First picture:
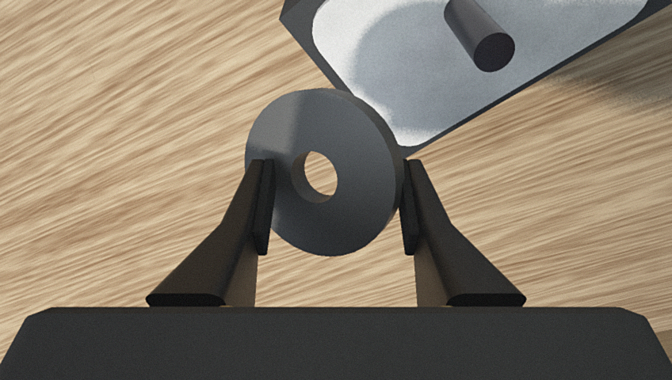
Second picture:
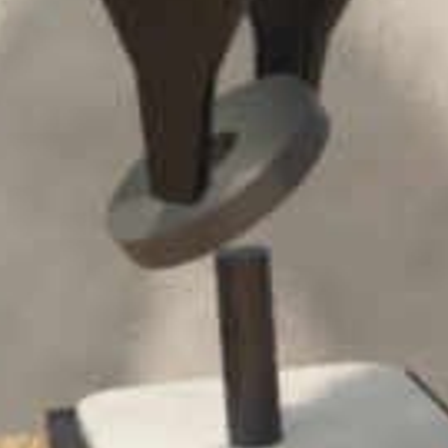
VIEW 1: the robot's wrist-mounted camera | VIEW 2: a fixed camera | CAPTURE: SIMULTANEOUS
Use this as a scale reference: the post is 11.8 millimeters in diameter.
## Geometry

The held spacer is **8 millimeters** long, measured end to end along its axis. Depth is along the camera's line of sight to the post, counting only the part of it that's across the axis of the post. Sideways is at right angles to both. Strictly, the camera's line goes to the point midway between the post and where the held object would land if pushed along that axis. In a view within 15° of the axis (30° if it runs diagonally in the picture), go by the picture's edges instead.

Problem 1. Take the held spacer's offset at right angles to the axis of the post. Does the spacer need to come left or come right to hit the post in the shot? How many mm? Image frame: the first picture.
Right, 55 mm
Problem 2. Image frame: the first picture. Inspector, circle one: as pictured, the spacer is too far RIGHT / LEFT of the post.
Left
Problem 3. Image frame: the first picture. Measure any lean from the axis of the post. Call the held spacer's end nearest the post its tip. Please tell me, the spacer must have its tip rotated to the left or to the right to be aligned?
To the left.
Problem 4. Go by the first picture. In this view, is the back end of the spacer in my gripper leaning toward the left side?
Yes
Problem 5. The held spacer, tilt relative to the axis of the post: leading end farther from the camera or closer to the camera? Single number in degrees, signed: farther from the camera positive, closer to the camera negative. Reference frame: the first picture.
30
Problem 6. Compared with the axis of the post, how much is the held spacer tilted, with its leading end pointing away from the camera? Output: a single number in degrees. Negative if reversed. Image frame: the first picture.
30
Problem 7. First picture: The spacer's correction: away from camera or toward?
Toward the camera.
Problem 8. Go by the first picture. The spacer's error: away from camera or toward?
Away from the camera.
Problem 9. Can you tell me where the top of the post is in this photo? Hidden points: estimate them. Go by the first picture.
(494, 53)
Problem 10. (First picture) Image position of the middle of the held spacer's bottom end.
(326, 170)
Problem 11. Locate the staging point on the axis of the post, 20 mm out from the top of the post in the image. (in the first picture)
(518, 82)
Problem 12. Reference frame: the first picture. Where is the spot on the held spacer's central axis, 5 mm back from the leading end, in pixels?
(317, 175)
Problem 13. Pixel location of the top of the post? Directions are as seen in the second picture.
(241, 251)
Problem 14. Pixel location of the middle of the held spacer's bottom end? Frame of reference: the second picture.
(228, 186)
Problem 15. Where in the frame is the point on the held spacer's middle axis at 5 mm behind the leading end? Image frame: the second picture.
(213, 166)
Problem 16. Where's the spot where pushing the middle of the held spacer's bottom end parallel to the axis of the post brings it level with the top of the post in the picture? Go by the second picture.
(237, 309)
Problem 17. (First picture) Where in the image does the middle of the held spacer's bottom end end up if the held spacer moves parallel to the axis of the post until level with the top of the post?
(327, 127)
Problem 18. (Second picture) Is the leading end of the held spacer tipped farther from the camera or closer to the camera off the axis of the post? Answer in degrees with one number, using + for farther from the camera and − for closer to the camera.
16
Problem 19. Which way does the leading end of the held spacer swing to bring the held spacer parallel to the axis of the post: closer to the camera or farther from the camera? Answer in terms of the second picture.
closer
